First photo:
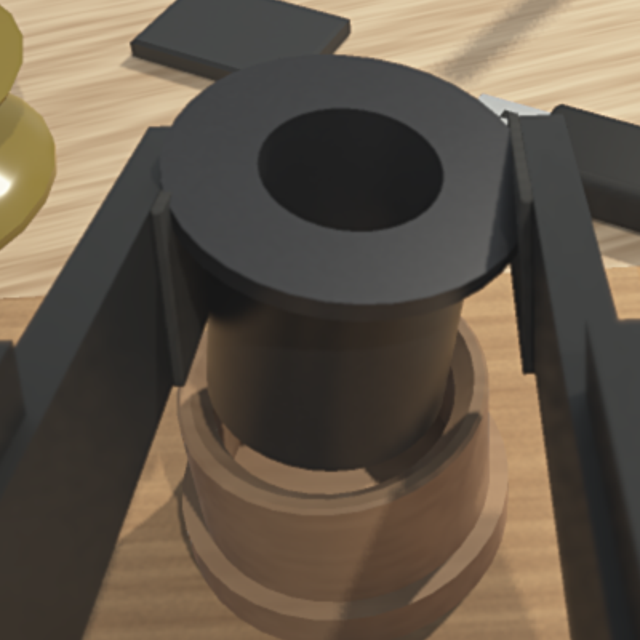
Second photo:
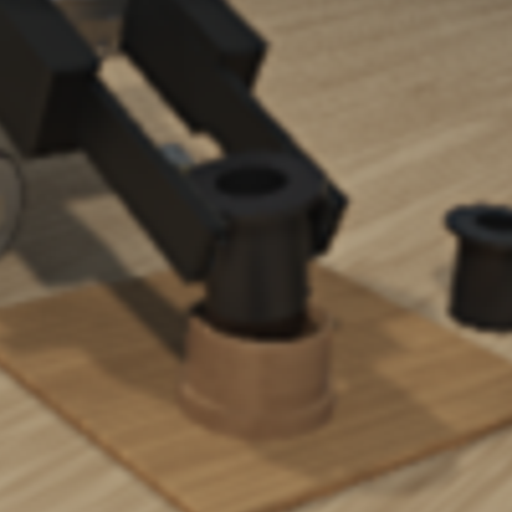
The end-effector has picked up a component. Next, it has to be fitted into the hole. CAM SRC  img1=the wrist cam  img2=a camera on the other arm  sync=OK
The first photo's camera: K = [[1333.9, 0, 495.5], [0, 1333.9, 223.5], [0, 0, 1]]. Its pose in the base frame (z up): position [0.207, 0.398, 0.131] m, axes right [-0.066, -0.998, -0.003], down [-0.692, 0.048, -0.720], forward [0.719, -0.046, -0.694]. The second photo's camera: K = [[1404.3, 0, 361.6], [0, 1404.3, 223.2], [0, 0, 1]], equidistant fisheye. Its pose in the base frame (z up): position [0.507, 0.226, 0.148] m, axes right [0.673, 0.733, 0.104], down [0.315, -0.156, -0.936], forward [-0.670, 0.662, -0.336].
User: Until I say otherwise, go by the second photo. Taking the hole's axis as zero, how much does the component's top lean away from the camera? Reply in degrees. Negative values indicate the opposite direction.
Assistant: -6
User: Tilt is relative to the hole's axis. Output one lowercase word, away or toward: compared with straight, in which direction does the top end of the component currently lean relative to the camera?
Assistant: toward
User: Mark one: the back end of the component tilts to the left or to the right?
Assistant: left
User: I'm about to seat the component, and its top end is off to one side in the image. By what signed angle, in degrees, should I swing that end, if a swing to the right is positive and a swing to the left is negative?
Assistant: 7°
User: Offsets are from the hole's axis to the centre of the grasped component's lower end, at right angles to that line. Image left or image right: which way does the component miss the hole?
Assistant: Image left
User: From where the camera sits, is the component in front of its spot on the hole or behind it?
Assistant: behind
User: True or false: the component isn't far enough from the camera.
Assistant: False
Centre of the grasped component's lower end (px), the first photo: (327, 374)
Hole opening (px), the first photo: (333, 380)
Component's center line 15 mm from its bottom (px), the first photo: (339, 267)
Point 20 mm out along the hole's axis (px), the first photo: (314, 240)
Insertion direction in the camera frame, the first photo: [0.00, 0.72, 0.69]
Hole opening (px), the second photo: (262, 315)
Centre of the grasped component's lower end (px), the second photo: (257, 295)
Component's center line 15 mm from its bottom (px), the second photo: (254, 233)
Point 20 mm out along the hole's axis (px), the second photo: (269, 228)
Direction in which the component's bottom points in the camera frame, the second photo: [0.02, 0.90, 0.44]
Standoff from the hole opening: 3.8 mm
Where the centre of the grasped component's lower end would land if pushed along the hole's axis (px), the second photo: (256, 311)
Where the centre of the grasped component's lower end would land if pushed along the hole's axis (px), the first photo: (330, 398)
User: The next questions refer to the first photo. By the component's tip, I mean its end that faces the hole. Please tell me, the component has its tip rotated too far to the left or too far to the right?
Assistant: Too far to the left.
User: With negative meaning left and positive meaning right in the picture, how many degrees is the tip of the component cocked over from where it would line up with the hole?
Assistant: -9°
